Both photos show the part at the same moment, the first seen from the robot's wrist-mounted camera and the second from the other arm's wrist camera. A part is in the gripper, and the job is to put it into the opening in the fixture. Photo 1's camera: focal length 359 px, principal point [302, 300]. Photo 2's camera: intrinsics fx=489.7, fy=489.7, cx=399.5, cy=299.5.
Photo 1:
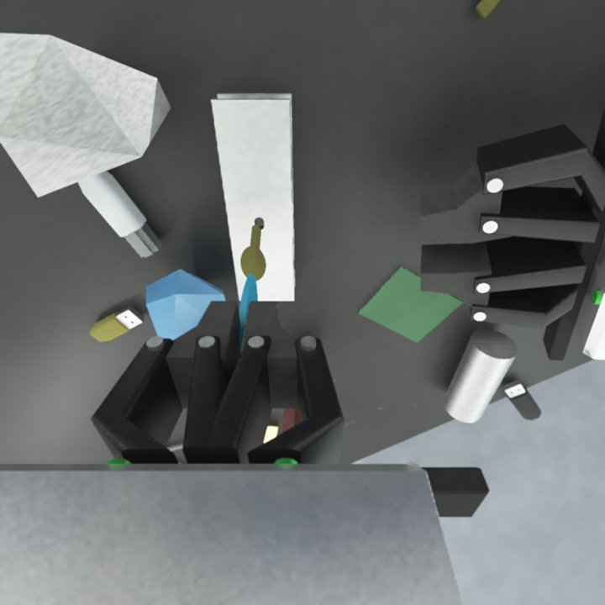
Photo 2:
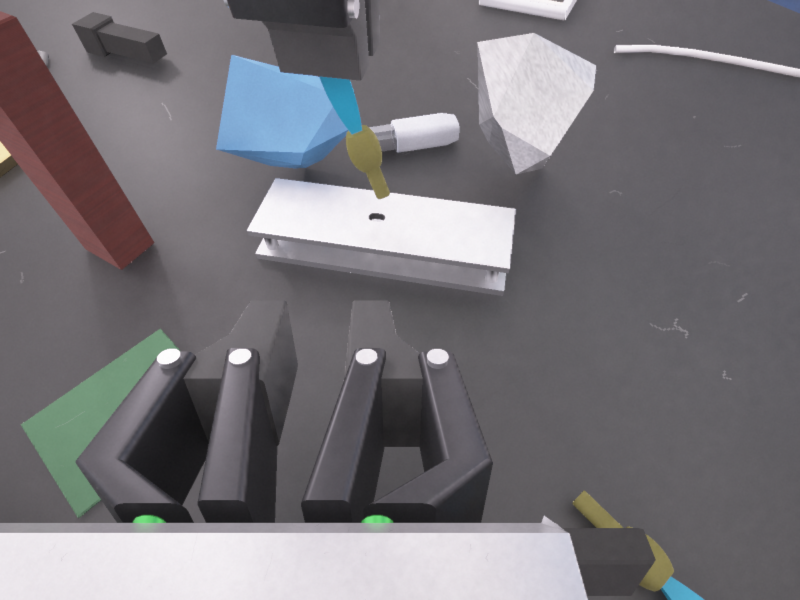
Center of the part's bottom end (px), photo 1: [256, 228]
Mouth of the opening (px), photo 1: [259, 223]
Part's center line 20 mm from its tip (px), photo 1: [253, 261]
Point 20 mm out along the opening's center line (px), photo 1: [255, 244]
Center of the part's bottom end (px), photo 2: [383, 195]
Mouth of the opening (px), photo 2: [376, 217]
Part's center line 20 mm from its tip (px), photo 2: [364, 151]
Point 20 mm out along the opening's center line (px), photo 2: [373, 176]
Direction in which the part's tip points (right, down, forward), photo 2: [0.29, 0.61, 0.74]
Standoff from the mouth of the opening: 11.9 mm
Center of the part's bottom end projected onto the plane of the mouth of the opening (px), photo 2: [384, 218]
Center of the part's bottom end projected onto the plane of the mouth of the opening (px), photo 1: [259, 217]
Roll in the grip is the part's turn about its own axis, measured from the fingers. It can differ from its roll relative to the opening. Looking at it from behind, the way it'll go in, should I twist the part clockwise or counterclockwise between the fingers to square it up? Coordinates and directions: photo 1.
clockwise
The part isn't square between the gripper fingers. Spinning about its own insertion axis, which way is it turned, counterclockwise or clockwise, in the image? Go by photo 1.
counterclockwise
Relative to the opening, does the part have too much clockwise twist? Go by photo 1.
No.
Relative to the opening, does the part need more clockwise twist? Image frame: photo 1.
Yes.
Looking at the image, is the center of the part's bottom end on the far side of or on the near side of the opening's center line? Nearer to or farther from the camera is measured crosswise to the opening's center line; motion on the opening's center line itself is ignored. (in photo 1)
Near side
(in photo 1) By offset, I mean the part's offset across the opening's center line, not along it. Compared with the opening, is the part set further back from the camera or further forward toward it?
Further forward
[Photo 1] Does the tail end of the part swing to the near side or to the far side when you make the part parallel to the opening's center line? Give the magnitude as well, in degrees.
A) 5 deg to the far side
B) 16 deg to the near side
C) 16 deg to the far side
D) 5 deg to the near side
B
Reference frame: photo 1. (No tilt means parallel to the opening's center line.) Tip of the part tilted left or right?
Left
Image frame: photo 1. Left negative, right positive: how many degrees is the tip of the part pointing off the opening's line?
-5°
